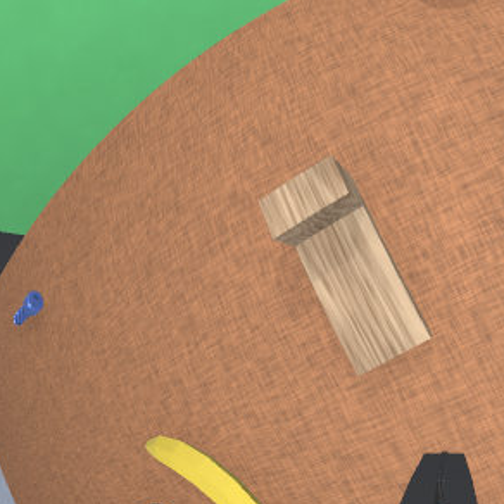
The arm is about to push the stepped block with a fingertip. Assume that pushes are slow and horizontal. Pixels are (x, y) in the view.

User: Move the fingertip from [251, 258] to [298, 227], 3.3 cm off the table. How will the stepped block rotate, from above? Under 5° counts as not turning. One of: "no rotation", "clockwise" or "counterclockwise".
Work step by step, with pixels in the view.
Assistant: In the view, it goes mostly right.
The center of mass is at [339, 250]. Projected to the push's height, it's at [329, 246].
The push's line passes above the center of mass.
Pushing right, above the center of mass, turns it clockwise.
Answer: clockwise
